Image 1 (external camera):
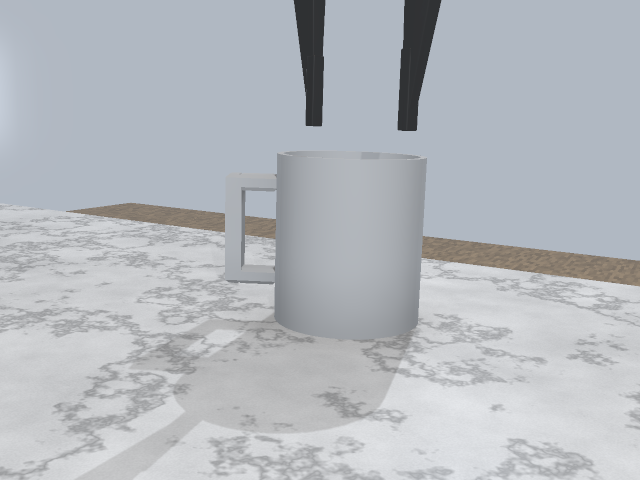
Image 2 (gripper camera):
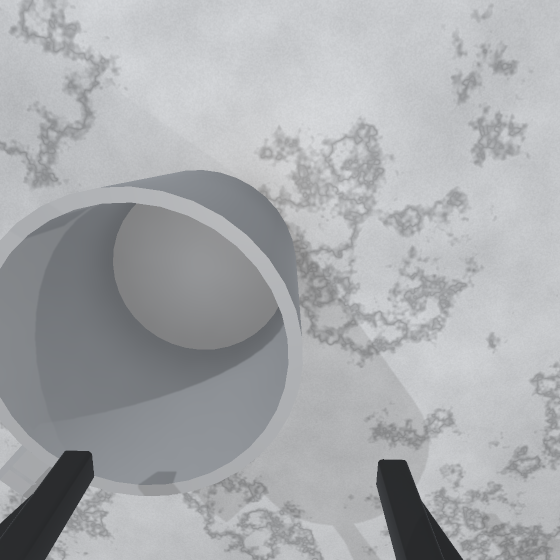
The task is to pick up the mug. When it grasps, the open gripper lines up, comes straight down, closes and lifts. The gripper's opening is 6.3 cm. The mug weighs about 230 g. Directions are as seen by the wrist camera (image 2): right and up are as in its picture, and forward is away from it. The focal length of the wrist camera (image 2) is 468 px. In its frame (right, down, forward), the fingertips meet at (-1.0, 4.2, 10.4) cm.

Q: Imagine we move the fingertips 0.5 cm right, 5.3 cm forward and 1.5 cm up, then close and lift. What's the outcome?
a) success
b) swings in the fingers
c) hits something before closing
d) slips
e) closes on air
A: a

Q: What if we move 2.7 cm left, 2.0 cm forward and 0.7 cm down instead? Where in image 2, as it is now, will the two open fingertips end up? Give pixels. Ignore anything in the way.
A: (21, 460) and (258, 466)

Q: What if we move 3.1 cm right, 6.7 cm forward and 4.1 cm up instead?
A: (250, 280) and (423, 284)
